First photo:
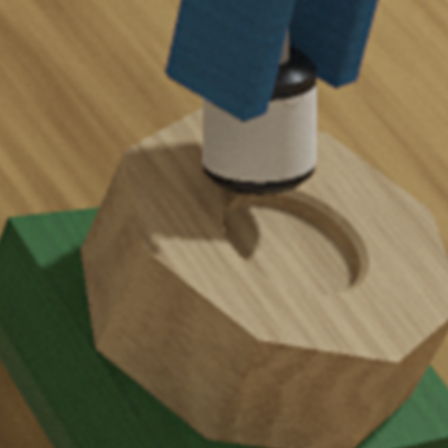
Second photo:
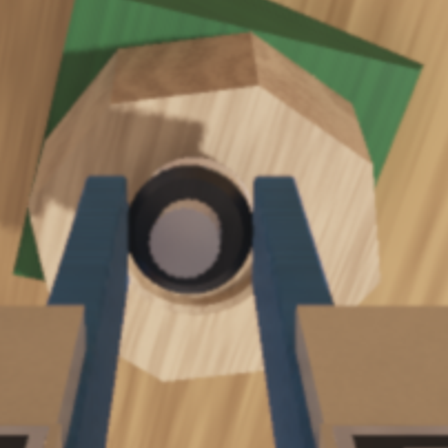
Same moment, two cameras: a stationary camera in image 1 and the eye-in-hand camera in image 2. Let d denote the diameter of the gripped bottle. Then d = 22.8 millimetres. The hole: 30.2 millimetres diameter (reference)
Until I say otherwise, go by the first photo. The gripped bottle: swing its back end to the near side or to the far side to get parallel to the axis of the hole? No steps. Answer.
near side
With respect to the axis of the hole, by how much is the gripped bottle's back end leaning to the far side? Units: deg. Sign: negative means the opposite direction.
+9
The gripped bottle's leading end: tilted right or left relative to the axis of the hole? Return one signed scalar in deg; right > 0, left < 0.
+24
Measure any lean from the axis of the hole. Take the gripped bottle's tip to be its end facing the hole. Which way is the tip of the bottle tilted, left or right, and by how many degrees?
Right, 24 degrees
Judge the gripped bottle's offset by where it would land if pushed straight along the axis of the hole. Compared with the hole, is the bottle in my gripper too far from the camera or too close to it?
It's too far from the camera.
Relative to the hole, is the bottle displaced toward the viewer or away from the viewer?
Away from the viewer
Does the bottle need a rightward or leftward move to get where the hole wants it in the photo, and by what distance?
Rightward, 11.9 mm
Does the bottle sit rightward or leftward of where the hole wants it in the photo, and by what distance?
Leftward, 11.9 mm
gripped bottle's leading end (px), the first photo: [259, 177]
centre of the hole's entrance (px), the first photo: [294, 237]
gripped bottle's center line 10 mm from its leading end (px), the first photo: [259, 131]
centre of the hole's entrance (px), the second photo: [195, 252]
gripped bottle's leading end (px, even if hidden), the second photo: [195, 213]
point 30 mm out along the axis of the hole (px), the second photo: [197, 347]
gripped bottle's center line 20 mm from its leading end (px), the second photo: [190, 227]
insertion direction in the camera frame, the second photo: [0.00, -0.42, 0.91]
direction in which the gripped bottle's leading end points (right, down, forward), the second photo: [0.05, 0.01, 1.00]
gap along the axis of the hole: 5.3 mm
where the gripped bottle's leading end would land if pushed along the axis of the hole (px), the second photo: [195, 198]
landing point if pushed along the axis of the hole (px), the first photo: [249, 196]
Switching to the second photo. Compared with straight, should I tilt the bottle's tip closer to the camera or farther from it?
Closer to the camera.
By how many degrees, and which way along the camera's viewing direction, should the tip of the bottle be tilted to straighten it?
25° toward the camera
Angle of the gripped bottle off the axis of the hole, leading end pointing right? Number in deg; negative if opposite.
+3
